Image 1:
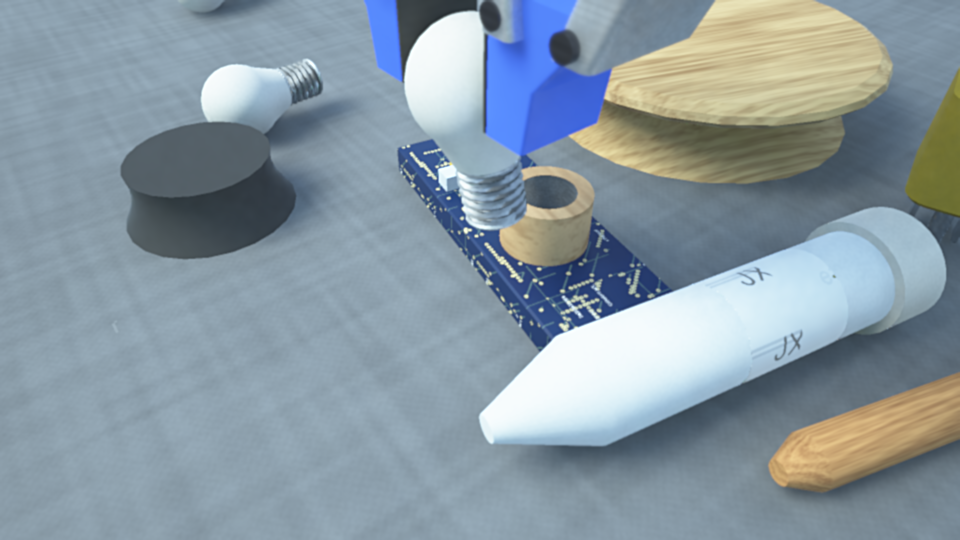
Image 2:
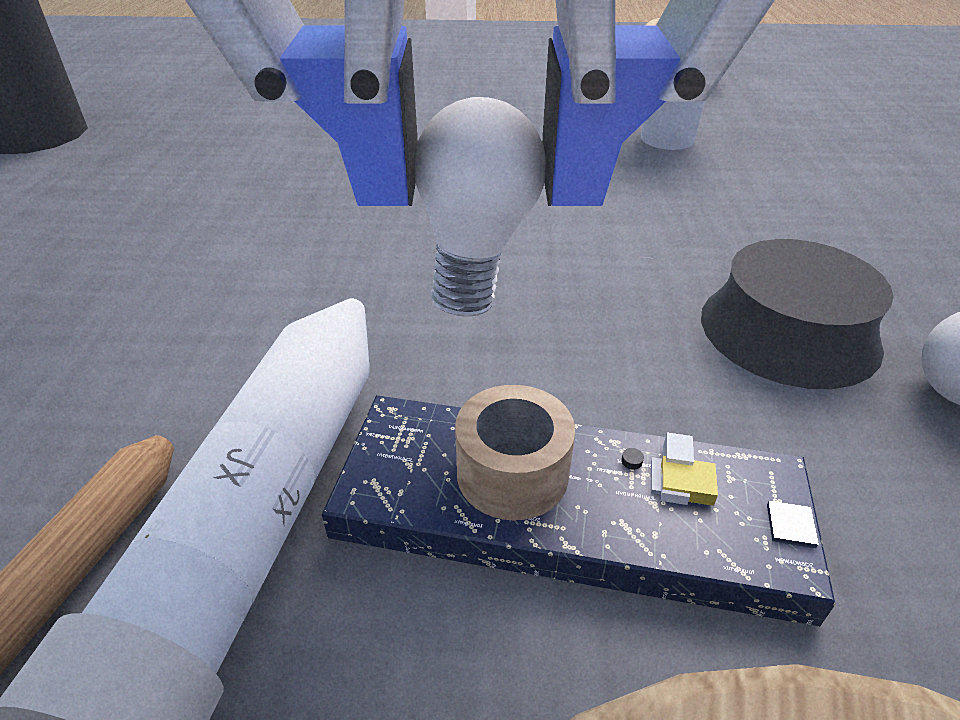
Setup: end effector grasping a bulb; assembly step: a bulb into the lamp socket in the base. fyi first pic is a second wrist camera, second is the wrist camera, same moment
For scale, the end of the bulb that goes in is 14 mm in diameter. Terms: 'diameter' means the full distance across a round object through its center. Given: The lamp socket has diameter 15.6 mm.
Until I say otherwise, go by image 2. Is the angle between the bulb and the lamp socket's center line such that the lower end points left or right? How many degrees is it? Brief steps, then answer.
Lower end at (461, 301)
30 mm back along its center line: (480, 167)
If it were straight, that would be at (458, 172)
The difference has a component of 20.8 px right
At about 5.22 px/mm, that's 20.8 / 5.22 = 4.0 mm
Its rear end leans asin(4.0 / 30) = 8° that way, so its lower end points left
Answer: 8 degrees left
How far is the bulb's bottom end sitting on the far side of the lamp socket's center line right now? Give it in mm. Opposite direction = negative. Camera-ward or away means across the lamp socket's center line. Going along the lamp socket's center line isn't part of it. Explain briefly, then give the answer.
Image 2: lower end at (461, 301), lamp socket at (515, 425)
Image 1: lower end at (496, 212), lamp socket at (547, 191)
Let g be the gap along the axis, d the offset away from image 2's camera, and s the offset to the right in image 2
s ≈ -11.4 mm
In image 2 it looks 26.5 mm out along the axis: 0.69 g + 0.73 d + 0.05 s = 26.5
In image 1 it looks -5.4 mm out along the axis: 0.83 g - 0.4 d + 0.4 s = -5.4
Solving: g = 11.6 mm, d = 26.1 mm
Answer: 26.1
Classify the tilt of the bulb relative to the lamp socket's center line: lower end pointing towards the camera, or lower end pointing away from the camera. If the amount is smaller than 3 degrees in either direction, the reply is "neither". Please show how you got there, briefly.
If it were straight, the bulb would be seen about 54° from end-on
It's seen about 60° from end-on
Its rear end leans 60 - 54 = 6° away from the camera, so its lower end points towards the camera
Answer: towards
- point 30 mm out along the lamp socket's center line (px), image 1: (556, 82)
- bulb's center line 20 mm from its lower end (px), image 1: (481, 130)
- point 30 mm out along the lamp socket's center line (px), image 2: (521, 305)
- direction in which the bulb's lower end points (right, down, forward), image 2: [-0.13, 0.81, 0.57]
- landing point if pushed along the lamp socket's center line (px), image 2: (462, 341)
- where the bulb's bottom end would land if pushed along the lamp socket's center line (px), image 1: (495, 253)
